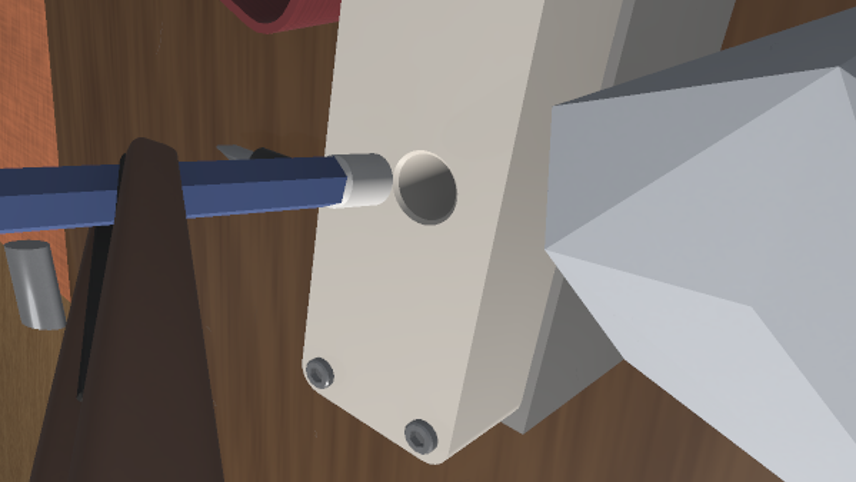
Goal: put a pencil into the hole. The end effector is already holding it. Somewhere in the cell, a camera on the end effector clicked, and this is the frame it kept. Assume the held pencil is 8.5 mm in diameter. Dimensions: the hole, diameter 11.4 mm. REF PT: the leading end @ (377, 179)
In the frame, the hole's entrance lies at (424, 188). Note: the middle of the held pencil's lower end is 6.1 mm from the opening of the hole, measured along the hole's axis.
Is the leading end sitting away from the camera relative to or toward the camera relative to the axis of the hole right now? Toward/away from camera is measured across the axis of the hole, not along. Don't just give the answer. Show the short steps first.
Leading end at (377, 179), hole at (424, 188)
Gap along the axis ≈ 6.1 mm
Pushed straight in, it lands at (400, 170)
Its miss has a component of 16.0 px away from the camera
Scale that way ≈ 4.8 px/mm
Offset = 16.0 / 4.8 = 3.3 mm
Answer: away
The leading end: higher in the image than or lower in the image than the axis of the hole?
higher
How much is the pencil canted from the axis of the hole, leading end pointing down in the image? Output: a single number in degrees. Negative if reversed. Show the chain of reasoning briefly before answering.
Leading end at (377, 179)
50 mm back along its center line: (112, 195)
If it were straight, that would be at (132, 266)
The difference has a component of 73.9 px up in the image
At about 7.65 px/mm, that's 73.9 / 7.65 = 9.7 mm
Its tail end leans asin(9.7 / 50) = 11° that way, so its leading end points down in the image
Answer: 11
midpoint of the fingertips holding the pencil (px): (131, 185)
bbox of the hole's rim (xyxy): [396, 154, 453, 221]
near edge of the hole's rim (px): (451, 178)
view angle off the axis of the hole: 39°
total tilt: 11°
